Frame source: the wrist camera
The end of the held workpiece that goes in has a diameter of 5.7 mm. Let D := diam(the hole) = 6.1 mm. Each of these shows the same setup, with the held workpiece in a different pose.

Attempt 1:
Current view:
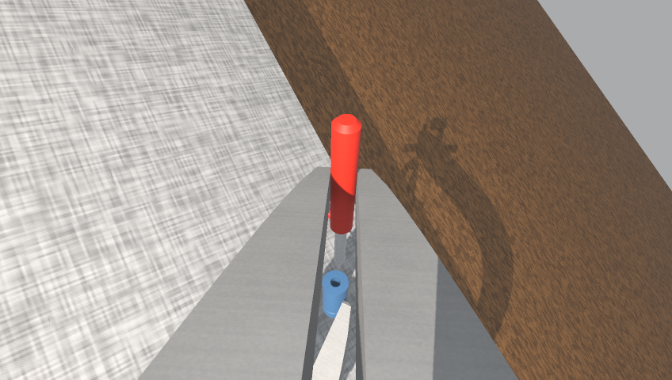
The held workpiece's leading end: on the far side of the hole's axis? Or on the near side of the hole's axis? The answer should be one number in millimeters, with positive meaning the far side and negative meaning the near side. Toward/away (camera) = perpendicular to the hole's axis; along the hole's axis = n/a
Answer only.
0
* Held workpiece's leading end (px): (338, 267)

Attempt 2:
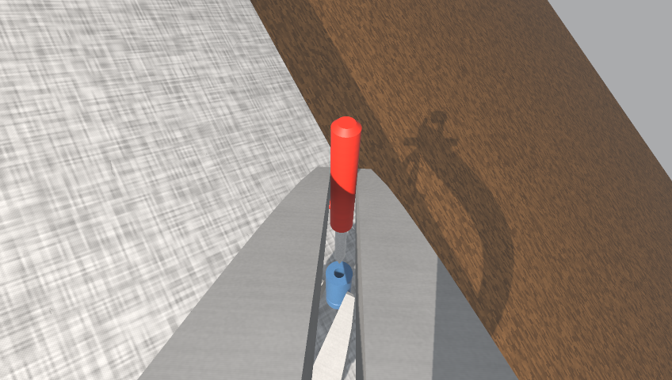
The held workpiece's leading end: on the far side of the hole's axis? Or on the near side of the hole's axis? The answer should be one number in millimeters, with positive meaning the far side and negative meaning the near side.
0
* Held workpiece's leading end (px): (339, 263)

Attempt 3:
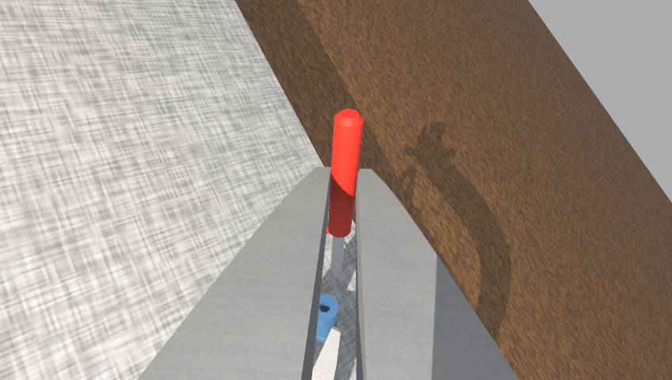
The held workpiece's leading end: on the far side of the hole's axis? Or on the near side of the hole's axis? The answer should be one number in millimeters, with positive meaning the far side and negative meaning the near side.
7
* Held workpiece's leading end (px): (335, 277)

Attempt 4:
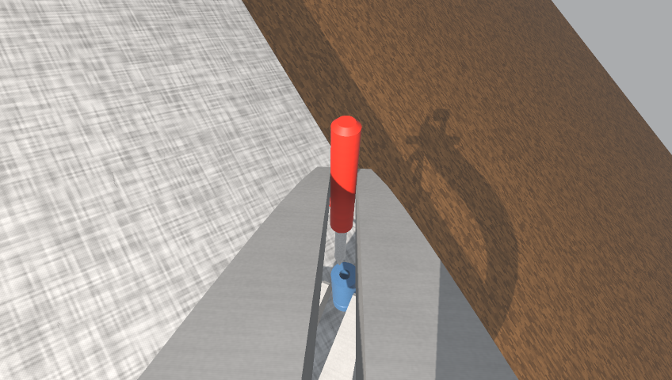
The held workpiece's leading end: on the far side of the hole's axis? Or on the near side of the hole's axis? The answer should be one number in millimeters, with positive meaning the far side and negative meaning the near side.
2
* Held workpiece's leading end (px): (339, 264)

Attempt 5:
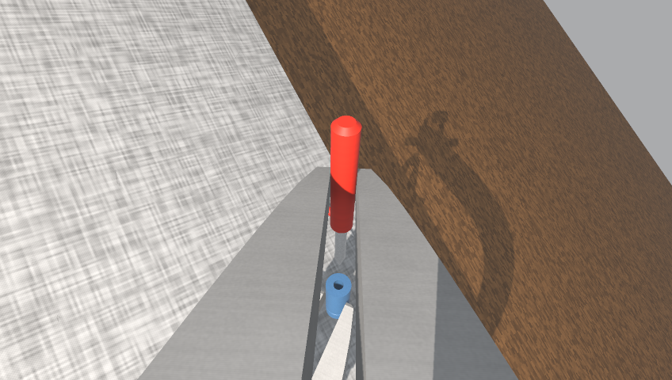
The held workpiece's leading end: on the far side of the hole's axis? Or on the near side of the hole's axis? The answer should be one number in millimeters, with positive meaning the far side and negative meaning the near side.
0
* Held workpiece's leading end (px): (339, 264)

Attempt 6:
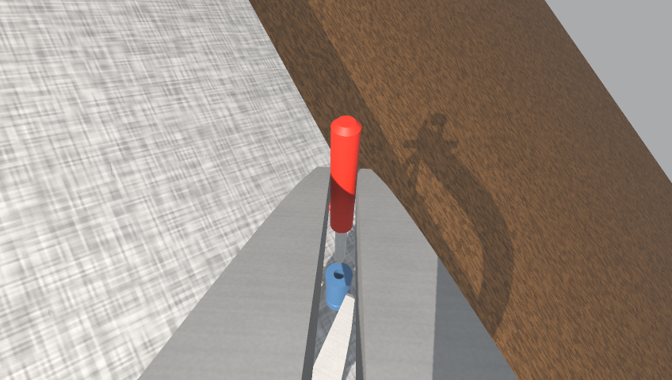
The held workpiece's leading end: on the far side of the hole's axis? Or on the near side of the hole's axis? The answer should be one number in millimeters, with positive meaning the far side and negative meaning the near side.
0
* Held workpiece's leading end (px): (339, 264)

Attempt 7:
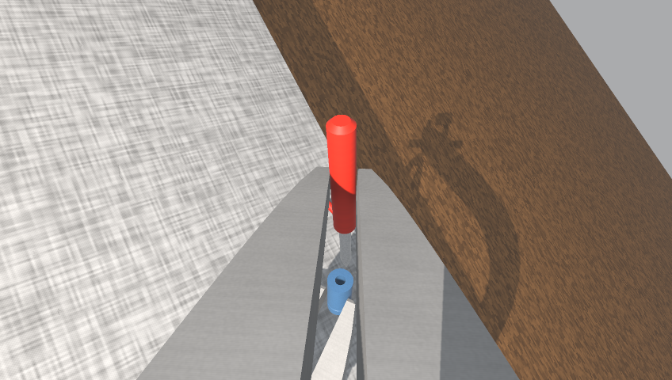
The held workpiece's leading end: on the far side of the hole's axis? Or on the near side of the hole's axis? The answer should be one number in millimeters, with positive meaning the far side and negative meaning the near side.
-1
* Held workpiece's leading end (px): (346, 266)

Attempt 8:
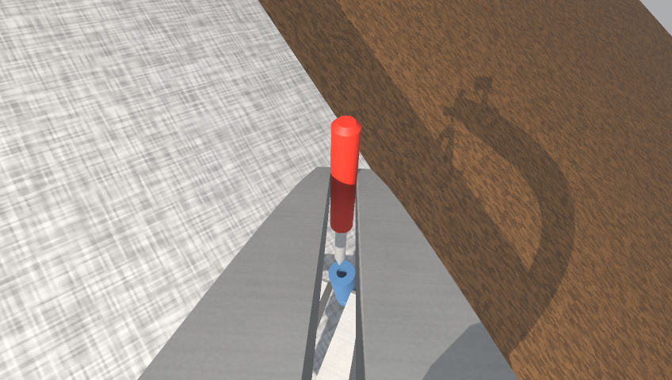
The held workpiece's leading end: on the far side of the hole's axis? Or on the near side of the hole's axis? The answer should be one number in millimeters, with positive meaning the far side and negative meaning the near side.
0
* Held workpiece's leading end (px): (339, 264)
